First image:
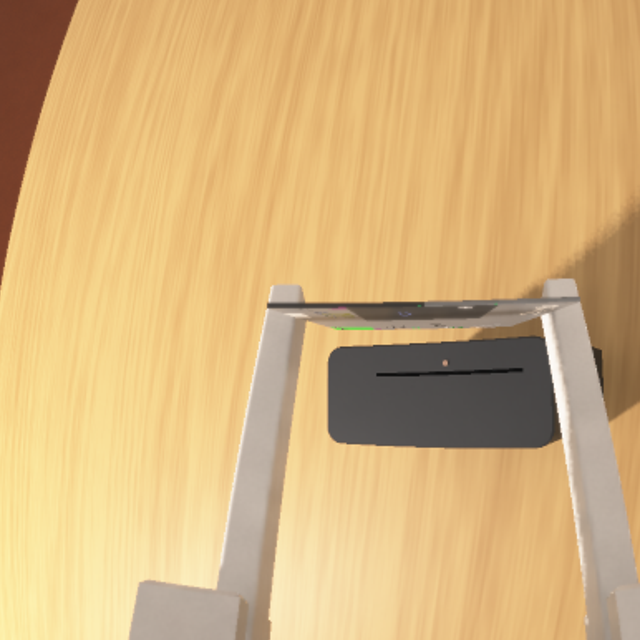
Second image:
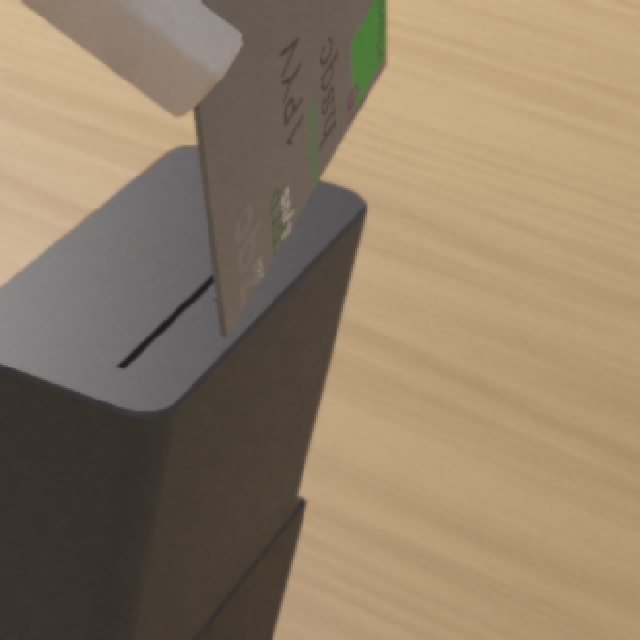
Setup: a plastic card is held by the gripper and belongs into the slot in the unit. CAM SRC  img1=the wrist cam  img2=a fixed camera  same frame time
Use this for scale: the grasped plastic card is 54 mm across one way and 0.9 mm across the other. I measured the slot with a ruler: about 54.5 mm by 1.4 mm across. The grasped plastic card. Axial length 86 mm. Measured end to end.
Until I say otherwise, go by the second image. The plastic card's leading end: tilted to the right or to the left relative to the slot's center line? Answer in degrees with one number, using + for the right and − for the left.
+11
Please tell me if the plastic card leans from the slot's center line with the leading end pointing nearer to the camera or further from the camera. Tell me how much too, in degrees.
further, 23°
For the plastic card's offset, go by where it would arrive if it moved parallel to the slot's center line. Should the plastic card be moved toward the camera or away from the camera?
away from the camera
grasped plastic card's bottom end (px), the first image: [424, 327]
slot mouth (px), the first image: [445, 373]
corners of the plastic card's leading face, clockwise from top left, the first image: [342, 327], [505, 323], [505, 326], [342, 330]
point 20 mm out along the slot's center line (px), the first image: [420, 371]
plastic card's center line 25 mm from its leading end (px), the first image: [423, 323]
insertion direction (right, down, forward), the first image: [0.46, 0.24, 0.86]
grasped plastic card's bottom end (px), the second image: [306, 196]
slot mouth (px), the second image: [199, 292]
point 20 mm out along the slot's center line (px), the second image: [221, 171]
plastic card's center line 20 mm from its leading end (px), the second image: [301, 92]
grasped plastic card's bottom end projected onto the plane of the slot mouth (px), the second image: [278, 324]
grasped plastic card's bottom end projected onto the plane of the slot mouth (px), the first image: [449, 333]
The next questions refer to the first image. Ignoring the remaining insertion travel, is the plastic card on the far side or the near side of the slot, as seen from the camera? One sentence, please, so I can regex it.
It is on the far side.
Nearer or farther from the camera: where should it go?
nearer
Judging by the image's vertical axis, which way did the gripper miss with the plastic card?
Up
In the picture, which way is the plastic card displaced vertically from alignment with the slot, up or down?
Up
